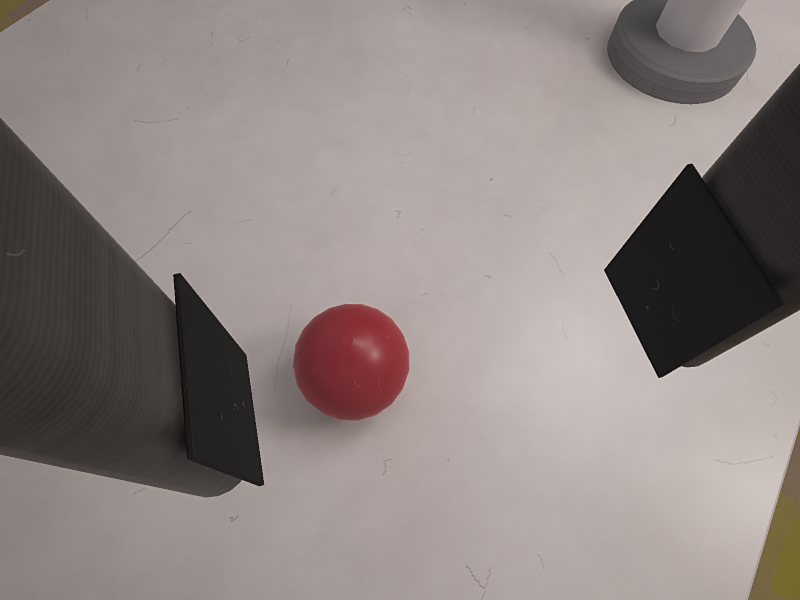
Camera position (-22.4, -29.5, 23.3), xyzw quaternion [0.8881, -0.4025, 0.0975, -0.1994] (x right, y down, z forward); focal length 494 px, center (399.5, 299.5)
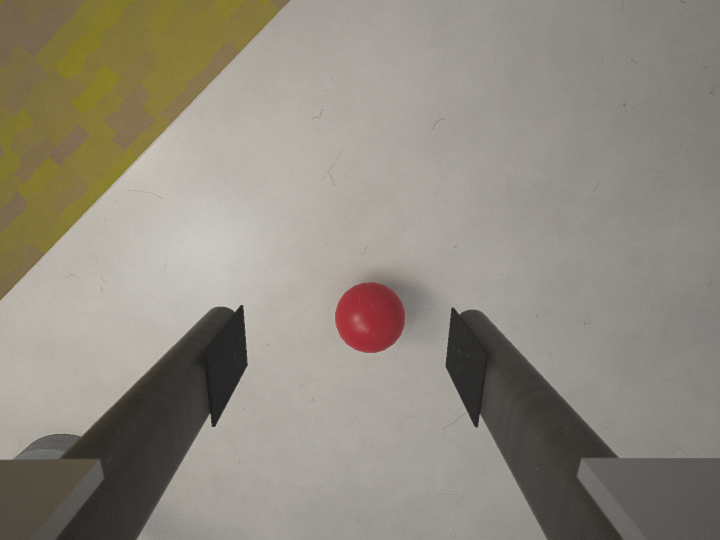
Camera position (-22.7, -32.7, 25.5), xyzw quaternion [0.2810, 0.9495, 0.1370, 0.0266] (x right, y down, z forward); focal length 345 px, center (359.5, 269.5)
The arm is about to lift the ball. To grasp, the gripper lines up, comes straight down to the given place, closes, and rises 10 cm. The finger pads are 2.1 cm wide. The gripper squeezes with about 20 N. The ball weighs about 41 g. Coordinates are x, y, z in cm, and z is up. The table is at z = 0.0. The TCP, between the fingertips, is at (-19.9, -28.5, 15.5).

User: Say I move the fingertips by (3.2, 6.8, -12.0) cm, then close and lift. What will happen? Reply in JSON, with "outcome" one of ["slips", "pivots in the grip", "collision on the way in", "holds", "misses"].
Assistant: {"outcome": "slips"}

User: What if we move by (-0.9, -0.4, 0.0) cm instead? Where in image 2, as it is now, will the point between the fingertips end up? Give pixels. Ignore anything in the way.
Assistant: (363, 312)

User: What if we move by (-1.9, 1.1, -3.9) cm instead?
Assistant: (398, 291)

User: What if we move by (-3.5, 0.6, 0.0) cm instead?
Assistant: (453, 295)

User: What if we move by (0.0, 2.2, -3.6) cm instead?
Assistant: (376, 337)
